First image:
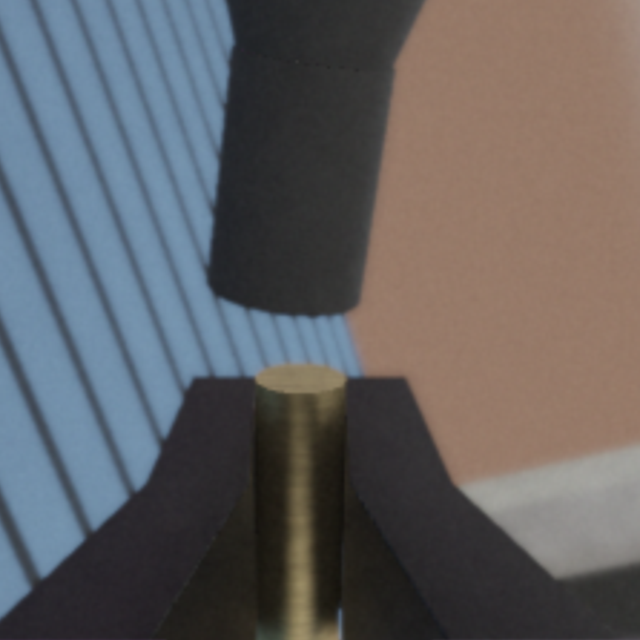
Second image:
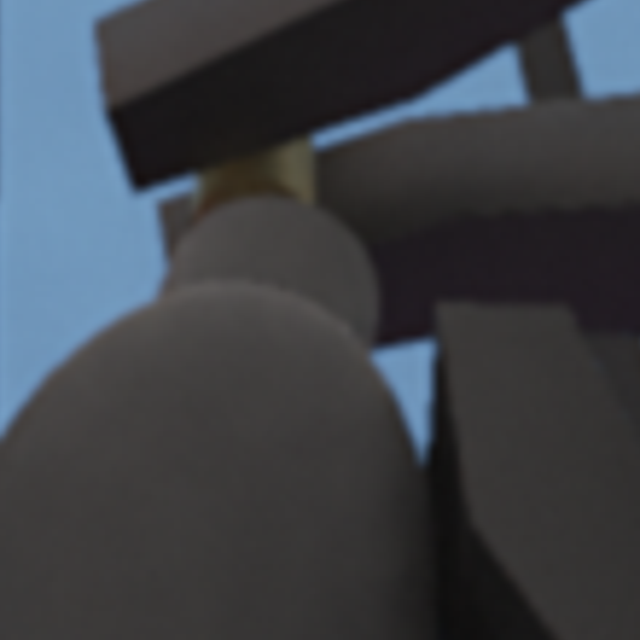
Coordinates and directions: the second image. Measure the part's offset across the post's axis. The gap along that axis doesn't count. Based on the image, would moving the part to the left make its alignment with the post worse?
No

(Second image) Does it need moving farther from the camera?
No.

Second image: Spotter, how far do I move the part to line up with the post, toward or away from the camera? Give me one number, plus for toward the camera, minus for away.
+1 mm

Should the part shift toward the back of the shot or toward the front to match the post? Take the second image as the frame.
Toward the front

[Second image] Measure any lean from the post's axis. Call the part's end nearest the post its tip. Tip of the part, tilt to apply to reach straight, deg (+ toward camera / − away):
6°

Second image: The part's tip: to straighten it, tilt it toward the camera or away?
Toward, by 6°.

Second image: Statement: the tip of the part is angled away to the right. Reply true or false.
true
